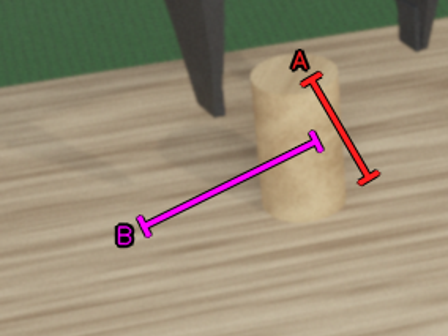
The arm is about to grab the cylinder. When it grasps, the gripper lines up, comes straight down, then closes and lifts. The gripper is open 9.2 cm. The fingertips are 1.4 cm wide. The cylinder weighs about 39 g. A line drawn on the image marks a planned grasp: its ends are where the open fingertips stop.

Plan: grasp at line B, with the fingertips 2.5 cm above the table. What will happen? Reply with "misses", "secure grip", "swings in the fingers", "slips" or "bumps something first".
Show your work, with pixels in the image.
Open fingertips: [144, 226] and [316, 141]
Way in: a finger hits the cylinder at [324, 70].
Answer: bumps something first
